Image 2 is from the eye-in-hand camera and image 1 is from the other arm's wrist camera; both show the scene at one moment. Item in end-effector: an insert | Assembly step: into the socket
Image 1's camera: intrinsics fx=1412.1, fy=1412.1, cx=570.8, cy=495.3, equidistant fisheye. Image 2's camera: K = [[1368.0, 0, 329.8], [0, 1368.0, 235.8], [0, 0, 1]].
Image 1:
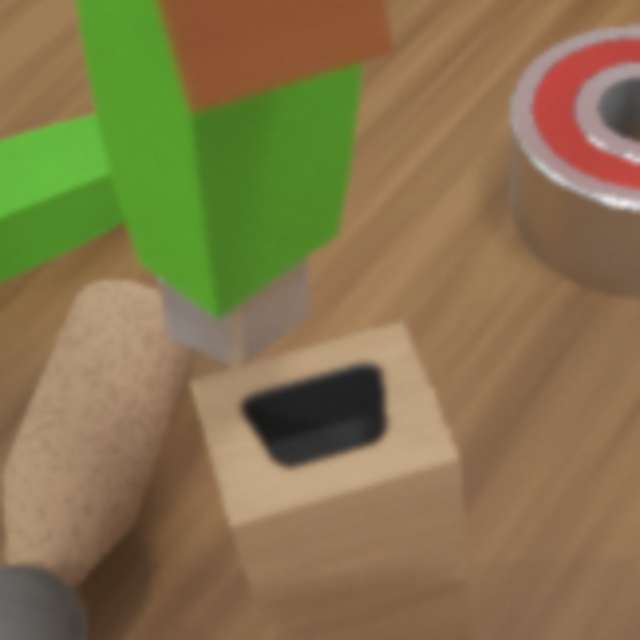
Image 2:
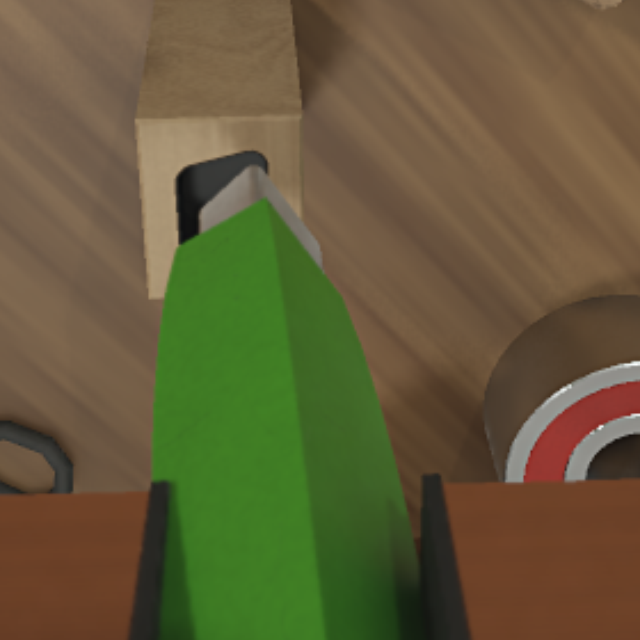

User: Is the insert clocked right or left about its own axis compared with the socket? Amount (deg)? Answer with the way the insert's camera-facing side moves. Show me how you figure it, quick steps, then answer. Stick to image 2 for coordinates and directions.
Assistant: Across its leading end, its midline runs from (222, 242) to (289, 205)
Matched to the socket, that would run from (216, 226) to (294, 221)
So it's rolled about 31° left
Answer: 31° left
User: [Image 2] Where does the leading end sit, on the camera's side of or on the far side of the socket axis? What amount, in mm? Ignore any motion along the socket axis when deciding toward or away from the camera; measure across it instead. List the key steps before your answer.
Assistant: Image 2: leading end at (255, 223), socket at (223, 211)
Image 1: leading end at (245, 319), socket at (320, 415)
Let g be the gap along the axis, d the offset away from image 2's camera, and s the offset to the right in image 2
s ≈ 3.2 mm
In image 2 it looks 1.1 mm out along the axis: 0.45 g + 0.89 d - 0.02 s = 1.1
In image 1 it looks 9.4 mm out along the axis: 0.6 g + 0.06 d + 0.79 s = 9.4
Solving: g = 11.9 mm, d = -4.7 mm
Answer: 4.7 mm to the camera's side
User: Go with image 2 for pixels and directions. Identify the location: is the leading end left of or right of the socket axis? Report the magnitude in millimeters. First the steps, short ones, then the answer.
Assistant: Leading end at (255, 223), socket at (223, 211)
Gap along the axis ≈ 11.7 mm
Pushed straight in, it lands at (254, 172)
Its miss has a component of 30.9 px right
Scale that way ≈ 9.53 px/mm
Offset = 30.9 / 9.53 = 3.2 mm
Answer: 3.2 mm right
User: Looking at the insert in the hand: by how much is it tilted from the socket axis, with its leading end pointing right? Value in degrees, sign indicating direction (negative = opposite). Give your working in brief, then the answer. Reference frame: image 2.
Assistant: Leading end at (255, 223)
30 mm back along its center line: (278, 432)
If it were straight, that would be at (260, 402)
The difference has a component of 18.6 px right
At about 12.8 px/mm, that's 18.6 / 12.8 = 1.5 mm
Its rear end leans asin(1.5 / 30) = 3° that way, so its leading end points left
Answer: -3
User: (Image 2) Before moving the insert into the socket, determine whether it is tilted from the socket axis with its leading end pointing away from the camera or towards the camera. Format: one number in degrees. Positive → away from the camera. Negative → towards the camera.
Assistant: -6
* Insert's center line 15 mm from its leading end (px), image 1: (235, 186)
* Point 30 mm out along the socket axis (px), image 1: (278, 179)
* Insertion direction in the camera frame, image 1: [-0.03, 0.55, 0.84]
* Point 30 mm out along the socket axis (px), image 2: (220, 369)
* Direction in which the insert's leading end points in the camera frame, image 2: [-0.10, -0.56, 0.82]
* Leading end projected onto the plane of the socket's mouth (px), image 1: (264, 401)
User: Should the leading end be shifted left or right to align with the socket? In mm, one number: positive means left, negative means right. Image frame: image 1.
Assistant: -4.8
